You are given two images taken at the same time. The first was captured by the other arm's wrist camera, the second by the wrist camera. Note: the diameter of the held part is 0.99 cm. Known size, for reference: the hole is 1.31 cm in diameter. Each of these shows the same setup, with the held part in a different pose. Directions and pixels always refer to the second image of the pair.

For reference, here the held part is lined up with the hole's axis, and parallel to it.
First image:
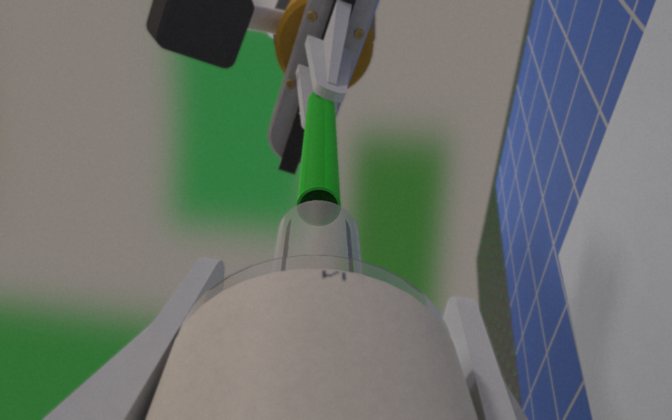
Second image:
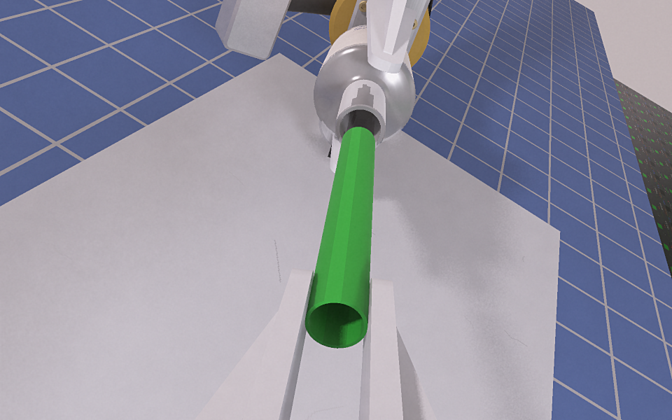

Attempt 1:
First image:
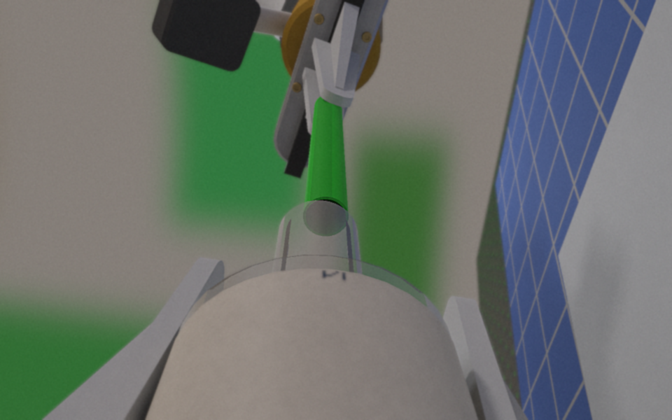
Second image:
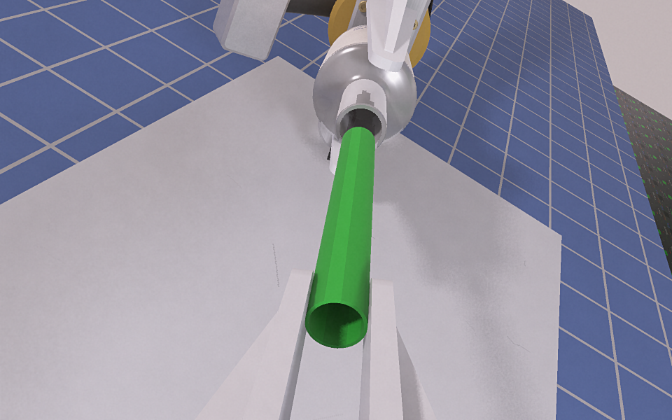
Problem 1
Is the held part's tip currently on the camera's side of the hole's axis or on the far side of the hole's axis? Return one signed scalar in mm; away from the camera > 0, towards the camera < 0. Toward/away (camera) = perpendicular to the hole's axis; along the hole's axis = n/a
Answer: 1.6

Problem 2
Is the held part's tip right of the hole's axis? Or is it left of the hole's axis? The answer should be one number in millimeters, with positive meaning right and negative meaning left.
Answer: -0.2

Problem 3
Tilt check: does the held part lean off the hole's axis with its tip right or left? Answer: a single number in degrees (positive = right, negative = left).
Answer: 0

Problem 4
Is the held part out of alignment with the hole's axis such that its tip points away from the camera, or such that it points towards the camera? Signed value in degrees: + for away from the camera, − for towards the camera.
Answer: -1
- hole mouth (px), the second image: (360, 129)
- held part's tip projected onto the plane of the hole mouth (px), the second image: (359, 134)
